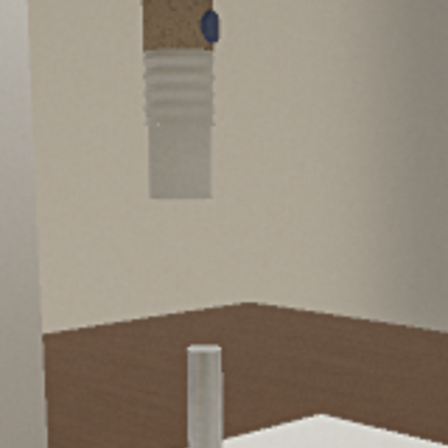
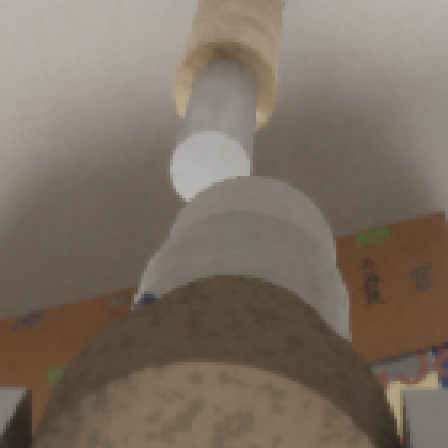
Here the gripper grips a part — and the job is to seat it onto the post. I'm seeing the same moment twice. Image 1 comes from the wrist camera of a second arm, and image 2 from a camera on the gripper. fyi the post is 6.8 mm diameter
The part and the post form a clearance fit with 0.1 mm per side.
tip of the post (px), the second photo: [210, 170]
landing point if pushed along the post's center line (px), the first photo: [184, 350]
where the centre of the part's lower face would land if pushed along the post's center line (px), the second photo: [259, 160]
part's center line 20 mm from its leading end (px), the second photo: [238, 344]
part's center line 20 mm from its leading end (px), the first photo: [179, 93]
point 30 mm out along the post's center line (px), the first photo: [201, 194]
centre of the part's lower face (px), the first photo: [180, 198]
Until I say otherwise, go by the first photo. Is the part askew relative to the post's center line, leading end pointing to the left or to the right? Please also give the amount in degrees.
1° left
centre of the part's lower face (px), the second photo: [251, 257]
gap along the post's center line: 29 mm
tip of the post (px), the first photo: [204, 348]
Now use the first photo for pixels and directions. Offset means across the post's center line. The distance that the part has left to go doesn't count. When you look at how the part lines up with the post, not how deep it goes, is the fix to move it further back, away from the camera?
Yes
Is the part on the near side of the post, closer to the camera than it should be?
Yes
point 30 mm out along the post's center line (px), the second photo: [191, 272]
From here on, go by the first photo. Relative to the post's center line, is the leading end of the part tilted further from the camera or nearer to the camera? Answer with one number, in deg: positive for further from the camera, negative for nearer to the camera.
1
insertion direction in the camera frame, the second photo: [-0.01, -0.23, 0.97]
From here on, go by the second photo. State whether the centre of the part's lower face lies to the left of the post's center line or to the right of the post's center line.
right
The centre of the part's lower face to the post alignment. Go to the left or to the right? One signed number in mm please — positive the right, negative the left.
-4
